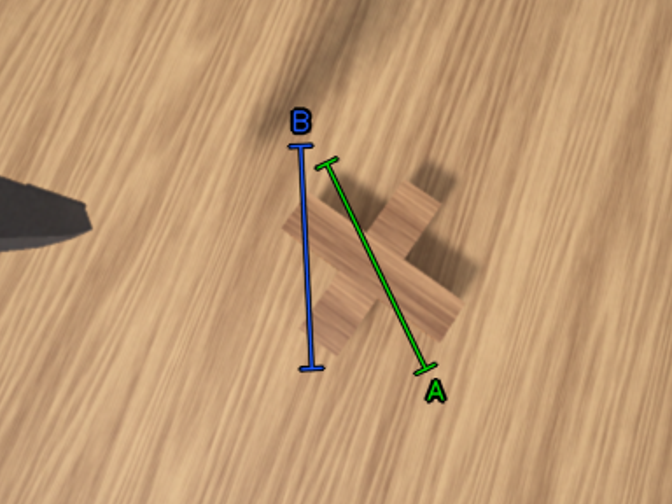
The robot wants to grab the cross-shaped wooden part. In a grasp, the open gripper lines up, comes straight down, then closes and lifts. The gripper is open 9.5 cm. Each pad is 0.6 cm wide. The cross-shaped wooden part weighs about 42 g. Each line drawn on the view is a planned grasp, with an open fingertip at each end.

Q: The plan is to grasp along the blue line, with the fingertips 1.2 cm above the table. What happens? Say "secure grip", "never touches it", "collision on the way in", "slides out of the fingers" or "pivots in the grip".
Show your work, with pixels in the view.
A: Open fingertips: (300, 146) and (311, 368)
Way in: clear.
The fingers overlap it by 1.8 cm from their tips.
They meet a corner or a slope.
That's too steep for friction to hold.
Answer: slides out of the fingers
